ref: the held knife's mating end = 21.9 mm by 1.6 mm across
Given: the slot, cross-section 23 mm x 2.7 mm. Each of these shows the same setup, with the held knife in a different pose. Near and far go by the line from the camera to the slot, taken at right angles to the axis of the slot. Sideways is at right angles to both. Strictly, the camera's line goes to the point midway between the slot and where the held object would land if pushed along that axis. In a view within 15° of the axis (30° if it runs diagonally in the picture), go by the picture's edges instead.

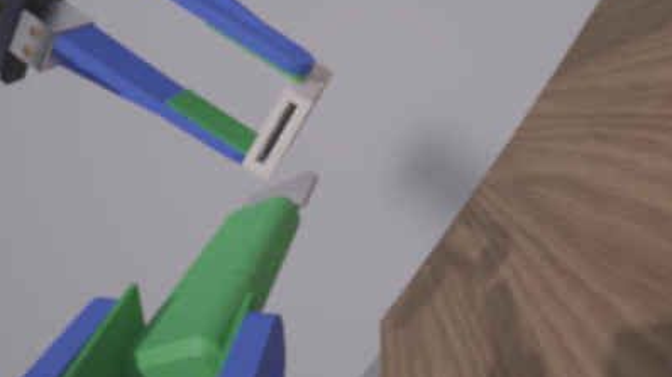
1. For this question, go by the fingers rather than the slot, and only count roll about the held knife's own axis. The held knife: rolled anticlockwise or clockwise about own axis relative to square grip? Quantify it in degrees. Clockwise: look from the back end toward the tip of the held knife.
anticlockwise, 22°

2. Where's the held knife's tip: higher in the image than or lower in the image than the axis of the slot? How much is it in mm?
lower, 12 mm

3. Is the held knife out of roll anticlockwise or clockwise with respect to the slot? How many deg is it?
clockwise, 37°
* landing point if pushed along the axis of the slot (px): x=292, y=172
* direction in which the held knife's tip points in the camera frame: [0.04, -0.15, 0.99]

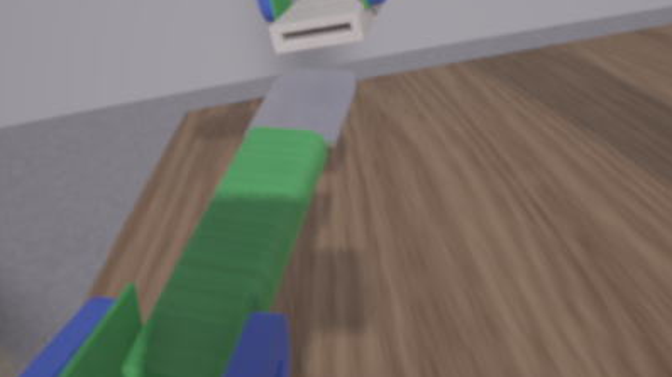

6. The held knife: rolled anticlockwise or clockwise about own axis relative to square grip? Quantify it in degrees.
anticlockwise, 2°

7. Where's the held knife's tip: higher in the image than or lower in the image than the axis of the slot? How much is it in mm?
lower, 1 mm

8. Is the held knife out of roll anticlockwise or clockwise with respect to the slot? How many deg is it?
clockwise, 11°
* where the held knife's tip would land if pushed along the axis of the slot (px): x=343, y=38
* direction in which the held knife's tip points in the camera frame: [0.17, -0.53, 0.83]

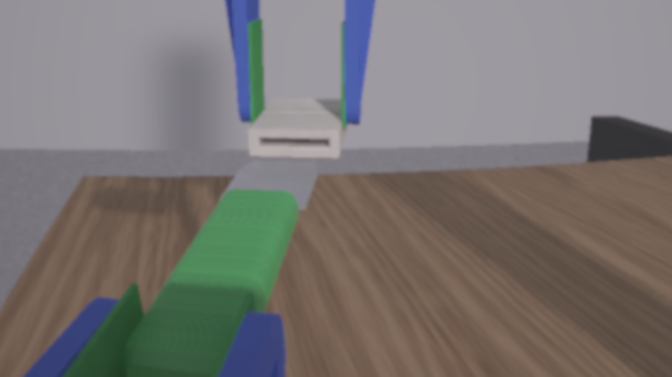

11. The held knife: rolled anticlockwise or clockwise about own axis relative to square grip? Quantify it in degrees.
0°

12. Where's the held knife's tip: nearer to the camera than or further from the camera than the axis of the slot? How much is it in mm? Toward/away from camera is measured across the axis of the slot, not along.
0 mm

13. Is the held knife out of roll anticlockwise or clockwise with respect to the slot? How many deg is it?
0°
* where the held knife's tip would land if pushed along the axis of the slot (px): x=293, y=143
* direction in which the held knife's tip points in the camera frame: [0.03, -0.22, 0.97]

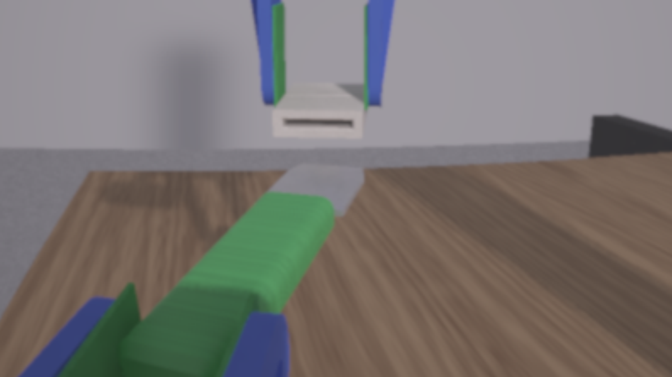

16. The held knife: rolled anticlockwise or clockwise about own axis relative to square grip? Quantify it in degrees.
0°

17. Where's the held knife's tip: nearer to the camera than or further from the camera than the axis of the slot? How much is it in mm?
further, 3 mm

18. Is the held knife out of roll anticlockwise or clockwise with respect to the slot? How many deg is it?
0°
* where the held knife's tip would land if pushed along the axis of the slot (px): x=339, y=141
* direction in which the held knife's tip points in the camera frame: [0.19, -0.21, 0.96]

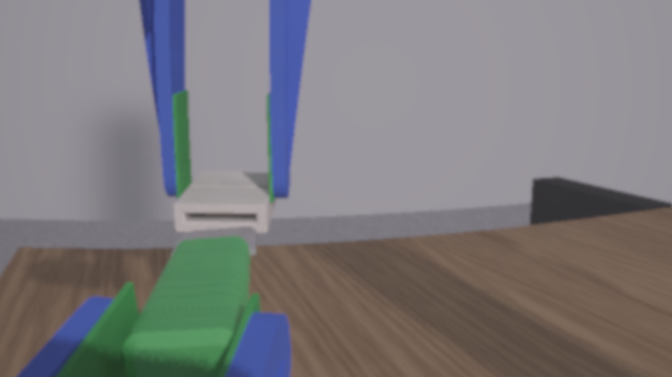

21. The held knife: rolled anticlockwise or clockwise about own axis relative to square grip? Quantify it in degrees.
anticlockwise, 5°

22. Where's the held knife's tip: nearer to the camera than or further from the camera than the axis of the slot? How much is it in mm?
further, 1 mm

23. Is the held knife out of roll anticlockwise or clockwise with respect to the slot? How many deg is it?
anticlockwise, 3°
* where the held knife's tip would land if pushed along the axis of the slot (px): x=223, y=223
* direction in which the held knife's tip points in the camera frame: [-0.18, 0.02, 0.98]

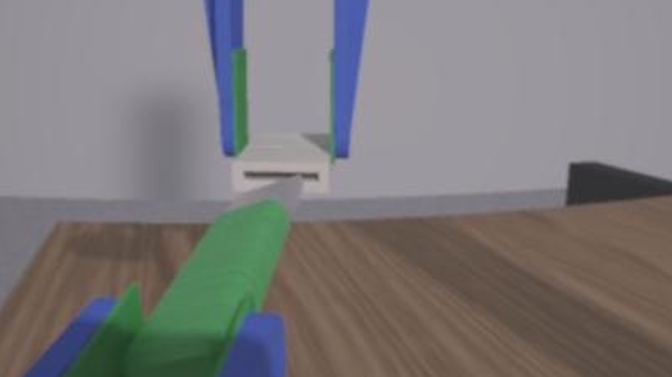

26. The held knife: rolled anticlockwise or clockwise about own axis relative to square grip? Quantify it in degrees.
anticlockwise, 19°

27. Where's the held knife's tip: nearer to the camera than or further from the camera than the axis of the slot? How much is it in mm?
further, 2 mm

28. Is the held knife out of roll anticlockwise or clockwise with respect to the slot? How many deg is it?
anticlockwise, 19°
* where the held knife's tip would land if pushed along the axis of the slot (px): x=274, y=180
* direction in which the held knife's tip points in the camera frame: [-0.01, -0.14, 0.99]

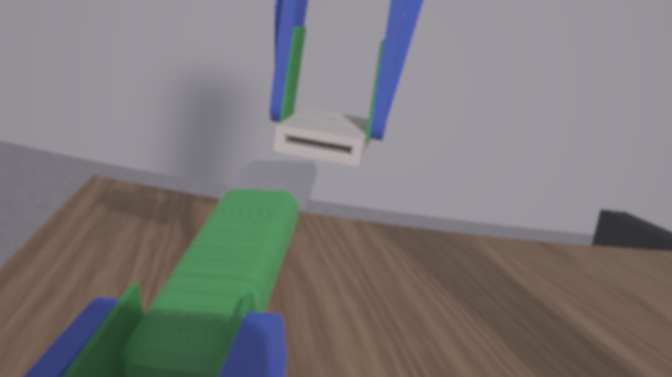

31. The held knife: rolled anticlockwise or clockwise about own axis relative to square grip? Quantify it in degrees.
0°

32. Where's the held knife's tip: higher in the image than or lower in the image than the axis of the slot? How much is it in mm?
higher, 1 mm

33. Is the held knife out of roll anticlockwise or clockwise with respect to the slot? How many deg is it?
anticlockwise, 8°
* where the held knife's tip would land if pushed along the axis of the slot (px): x=302, y=143
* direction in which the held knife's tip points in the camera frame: [0.03, -0.22, 0.97]
